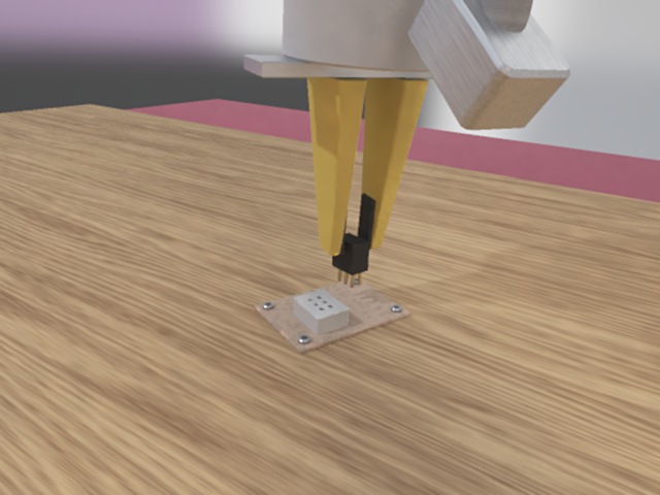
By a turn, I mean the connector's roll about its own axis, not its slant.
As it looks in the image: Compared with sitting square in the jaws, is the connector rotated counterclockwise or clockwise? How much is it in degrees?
12° counterclockwise

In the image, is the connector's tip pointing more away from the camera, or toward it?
Away
